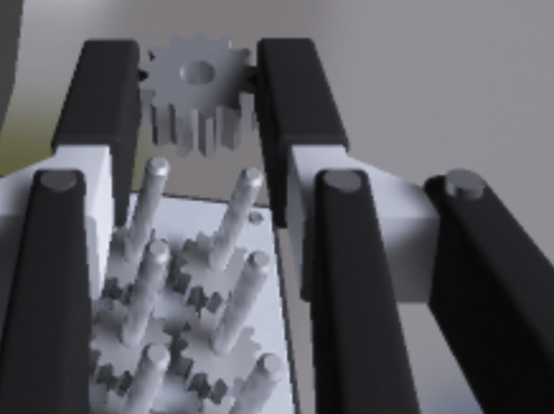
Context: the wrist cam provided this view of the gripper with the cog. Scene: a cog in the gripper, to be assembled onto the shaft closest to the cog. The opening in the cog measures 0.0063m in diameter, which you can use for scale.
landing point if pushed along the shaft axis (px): [157, 245]
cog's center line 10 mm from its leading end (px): [198, 76]
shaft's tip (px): [157, 248]
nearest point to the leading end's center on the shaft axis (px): [198, 115]

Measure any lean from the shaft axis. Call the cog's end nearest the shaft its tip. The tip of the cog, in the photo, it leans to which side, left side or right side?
right

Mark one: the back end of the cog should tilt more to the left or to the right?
right
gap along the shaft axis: 46.1 mm
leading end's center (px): [198, 112]
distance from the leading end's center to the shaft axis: 0.8 mm
